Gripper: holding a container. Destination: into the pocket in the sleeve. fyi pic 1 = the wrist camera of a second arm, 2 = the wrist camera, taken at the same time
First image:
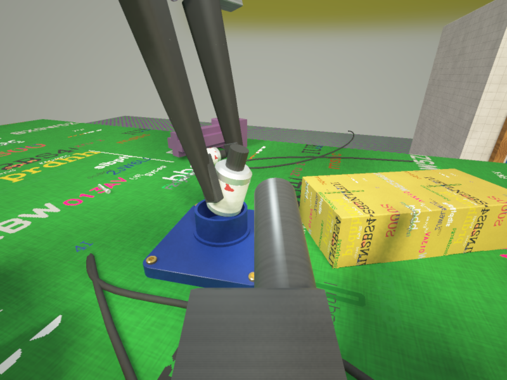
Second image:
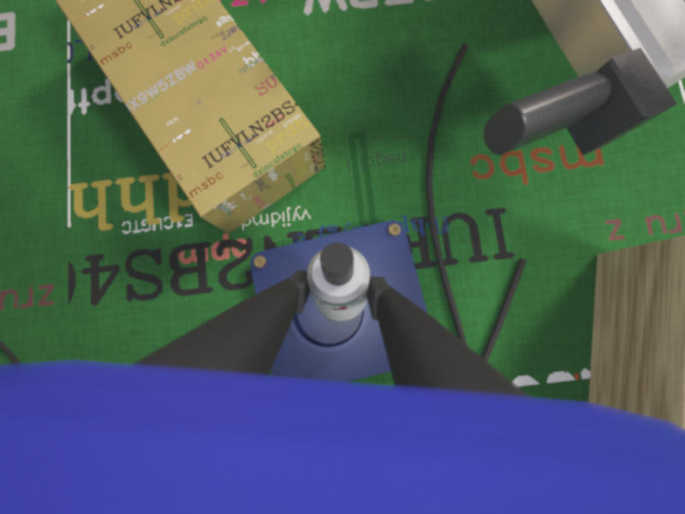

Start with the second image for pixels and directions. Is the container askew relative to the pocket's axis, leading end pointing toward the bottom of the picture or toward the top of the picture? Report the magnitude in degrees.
16.4 degrees down

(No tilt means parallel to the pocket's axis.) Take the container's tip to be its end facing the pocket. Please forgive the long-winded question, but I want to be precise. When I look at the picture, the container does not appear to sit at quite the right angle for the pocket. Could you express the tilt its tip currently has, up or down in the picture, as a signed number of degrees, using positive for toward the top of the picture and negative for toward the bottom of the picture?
-16.4°

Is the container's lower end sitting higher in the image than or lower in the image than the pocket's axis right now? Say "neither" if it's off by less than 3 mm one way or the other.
higher

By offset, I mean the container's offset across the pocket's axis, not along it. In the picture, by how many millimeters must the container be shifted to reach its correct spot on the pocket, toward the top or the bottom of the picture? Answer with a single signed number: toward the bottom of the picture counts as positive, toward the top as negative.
+5.6 mm

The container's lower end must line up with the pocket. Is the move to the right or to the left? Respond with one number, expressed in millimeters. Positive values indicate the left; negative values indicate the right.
+5.9

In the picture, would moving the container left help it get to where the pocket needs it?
Yes

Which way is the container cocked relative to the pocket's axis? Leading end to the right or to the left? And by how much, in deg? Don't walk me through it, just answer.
0.5 degrees right
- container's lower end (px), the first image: [223, 207]
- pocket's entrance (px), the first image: [221, 207]
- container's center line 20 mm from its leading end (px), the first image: [230, 182]
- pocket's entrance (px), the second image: [327, 310]
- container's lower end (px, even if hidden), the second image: [340, 297]
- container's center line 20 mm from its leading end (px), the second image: [339, 282]
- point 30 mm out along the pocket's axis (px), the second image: [323, 311]
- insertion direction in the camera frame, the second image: [0.02, 0.14, 0.99]
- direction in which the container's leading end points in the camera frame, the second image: [0.03, 0.41, 0.91]
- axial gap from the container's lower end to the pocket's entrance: 3.8 mm
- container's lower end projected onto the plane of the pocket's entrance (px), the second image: [341, 298]
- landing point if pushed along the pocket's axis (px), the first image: [223, 213]

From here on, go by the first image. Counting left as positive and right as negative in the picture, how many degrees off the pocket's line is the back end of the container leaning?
-14.0°

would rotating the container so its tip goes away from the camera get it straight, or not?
no

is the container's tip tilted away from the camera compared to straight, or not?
yes
